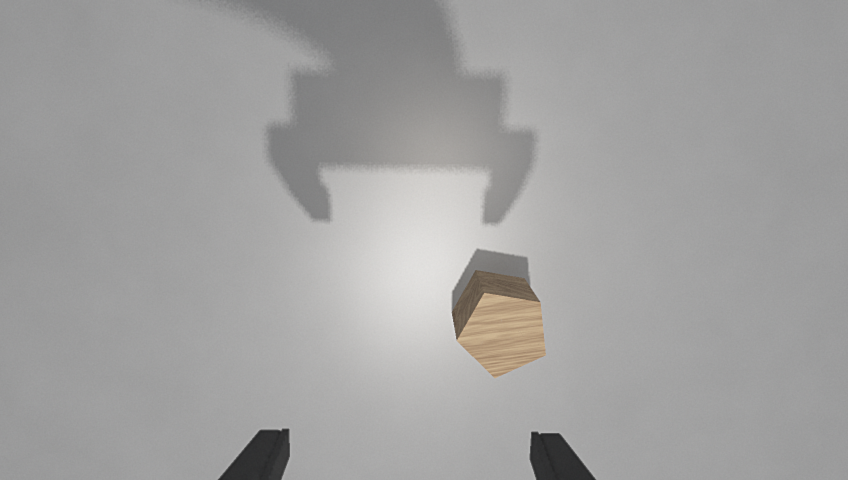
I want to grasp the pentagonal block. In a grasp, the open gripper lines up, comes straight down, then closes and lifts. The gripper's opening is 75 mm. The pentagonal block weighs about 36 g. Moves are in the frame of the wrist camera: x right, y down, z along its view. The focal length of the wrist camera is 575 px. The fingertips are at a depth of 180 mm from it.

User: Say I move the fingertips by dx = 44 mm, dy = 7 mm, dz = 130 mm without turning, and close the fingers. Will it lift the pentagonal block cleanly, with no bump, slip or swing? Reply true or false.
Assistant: false
